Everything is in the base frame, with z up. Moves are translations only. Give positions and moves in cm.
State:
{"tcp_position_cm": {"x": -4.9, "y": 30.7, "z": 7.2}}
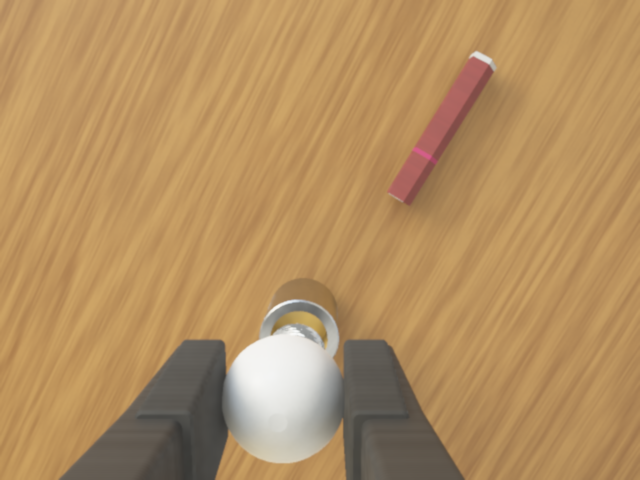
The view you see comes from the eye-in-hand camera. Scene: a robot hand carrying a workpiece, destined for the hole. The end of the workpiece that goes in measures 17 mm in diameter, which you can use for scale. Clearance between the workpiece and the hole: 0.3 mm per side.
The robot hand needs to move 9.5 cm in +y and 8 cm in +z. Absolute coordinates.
{"x": -4.9, "y": 40.2, "z": 15.2}
